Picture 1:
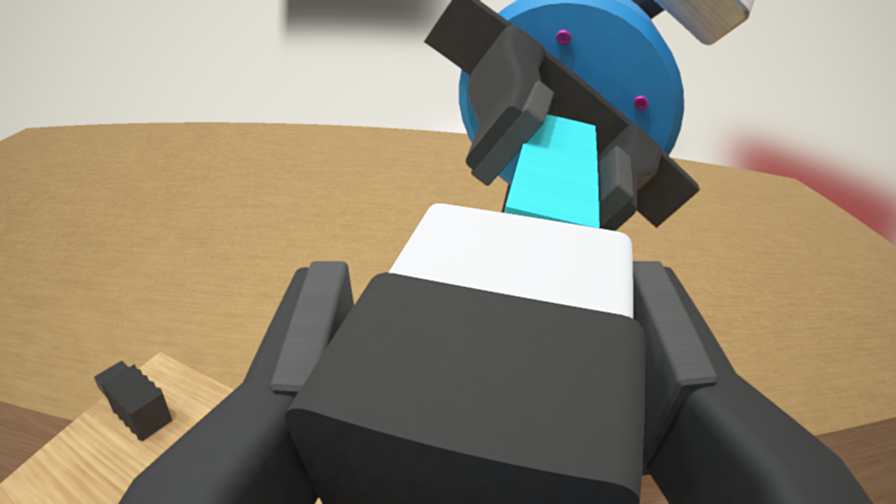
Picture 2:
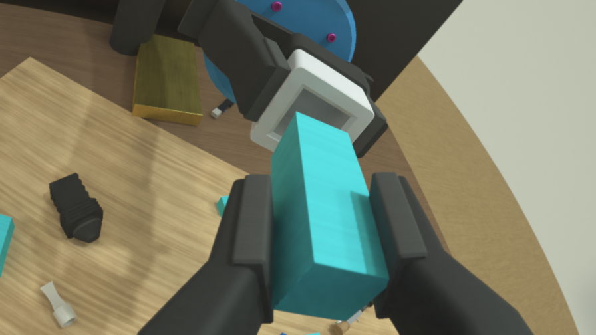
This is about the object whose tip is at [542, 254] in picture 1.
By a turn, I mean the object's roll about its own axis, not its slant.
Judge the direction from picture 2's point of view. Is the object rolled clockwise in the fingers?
Yes
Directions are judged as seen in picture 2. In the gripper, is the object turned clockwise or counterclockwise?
Clockwise
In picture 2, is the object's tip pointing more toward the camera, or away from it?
Away
